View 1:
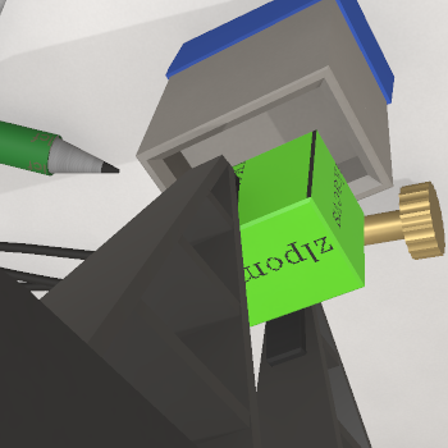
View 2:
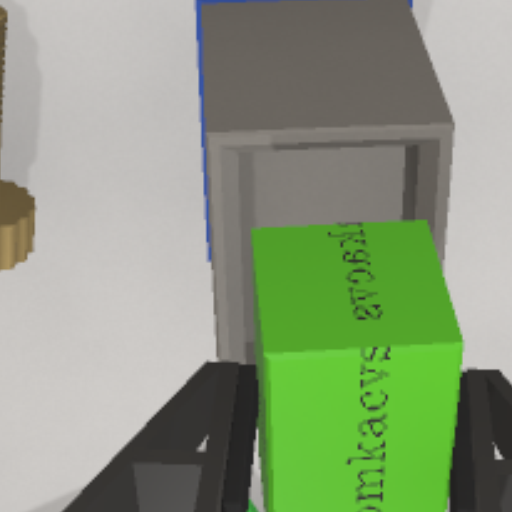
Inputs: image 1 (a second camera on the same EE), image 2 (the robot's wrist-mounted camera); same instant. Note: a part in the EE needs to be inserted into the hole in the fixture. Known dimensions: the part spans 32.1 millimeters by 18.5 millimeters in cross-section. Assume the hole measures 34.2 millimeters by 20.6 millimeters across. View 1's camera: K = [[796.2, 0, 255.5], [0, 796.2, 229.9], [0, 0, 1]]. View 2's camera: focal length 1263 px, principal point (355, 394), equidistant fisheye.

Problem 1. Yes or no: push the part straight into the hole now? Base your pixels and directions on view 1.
Yes. It's lined up and straight, so push it straight in.
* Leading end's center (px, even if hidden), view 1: (260, 204)
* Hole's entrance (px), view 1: (263, 172)
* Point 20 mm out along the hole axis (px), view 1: (253, 233)
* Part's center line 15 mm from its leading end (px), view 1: (251, 254)
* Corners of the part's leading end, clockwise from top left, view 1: (162, 198), (315, 131), (360, 210), (211, 268)
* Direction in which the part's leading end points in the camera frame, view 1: [0.10, -0.57, 0.81]
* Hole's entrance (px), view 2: (329, 281)
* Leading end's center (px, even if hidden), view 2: (336, 341)
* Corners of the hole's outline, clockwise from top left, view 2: (238, 161), (422, 154), (407, 386), (247, 395)
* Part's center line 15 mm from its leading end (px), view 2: (352, 431)
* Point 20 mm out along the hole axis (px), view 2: (347, 391)
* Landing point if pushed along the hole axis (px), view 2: (327, 284)
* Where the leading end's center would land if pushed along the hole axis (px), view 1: (265, 172)
